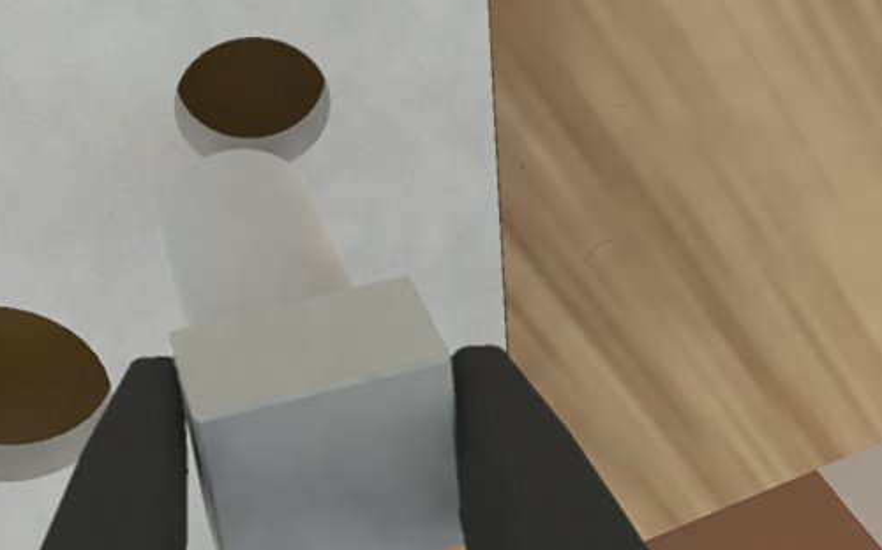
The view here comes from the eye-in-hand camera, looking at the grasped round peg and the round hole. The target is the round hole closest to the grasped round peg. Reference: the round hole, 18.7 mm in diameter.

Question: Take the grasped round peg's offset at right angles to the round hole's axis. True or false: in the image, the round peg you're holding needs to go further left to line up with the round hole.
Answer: False

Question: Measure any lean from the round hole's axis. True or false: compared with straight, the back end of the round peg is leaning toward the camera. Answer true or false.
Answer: true

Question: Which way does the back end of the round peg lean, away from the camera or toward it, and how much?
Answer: Toward the camera, 3 degrees.

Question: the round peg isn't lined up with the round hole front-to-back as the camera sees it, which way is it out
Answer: back, away from the camera

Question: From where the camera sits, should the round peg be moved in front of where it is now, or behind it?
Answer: in front

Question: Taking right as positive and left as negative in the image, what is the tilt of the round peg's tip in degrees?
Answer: -10°
